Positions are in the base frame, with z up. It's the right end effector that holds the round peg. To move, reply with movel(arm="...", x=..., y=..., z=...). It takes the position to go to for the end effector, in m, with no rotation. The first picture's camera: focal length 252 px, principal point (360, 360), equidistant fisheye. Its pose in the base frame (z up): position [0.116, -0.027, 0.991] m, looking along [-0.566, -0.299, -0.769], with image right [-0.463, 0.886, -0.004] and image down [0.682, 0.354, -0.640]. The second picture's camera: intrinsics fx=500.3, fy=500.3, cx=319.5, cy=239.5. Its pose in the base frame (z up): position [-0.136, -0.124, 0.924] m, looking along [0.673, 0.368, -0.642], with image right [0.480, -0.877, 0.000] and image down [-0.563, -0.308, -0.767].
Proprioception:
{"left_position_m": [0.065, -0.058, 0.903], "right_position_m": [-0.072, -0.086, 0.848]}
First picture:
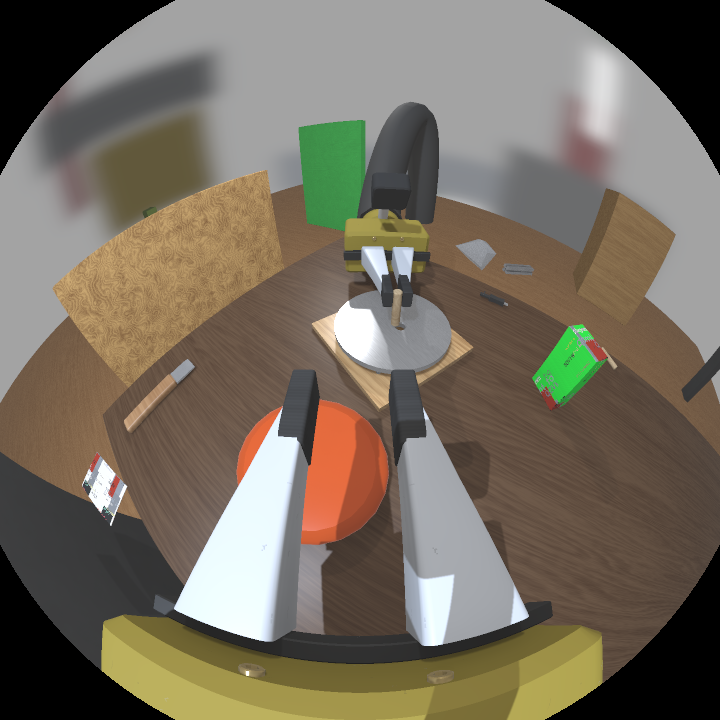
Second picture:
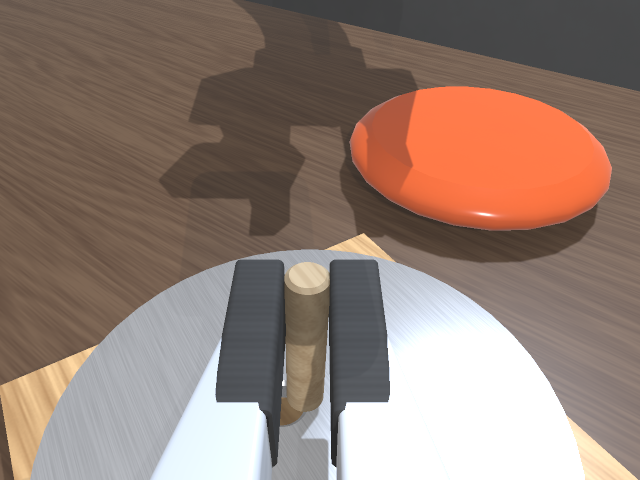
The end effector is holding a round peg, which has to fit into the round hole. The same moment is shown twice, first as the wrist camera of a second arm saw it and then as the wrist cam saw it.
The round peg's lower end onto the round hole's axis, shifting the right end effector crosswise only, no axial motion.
movel(arm="right", x=-0.075, y=-0.081, z=0.848)
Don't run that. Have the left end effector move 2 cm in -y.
movel(arm="left", x=0.065, y=-0.078, z=0.903)
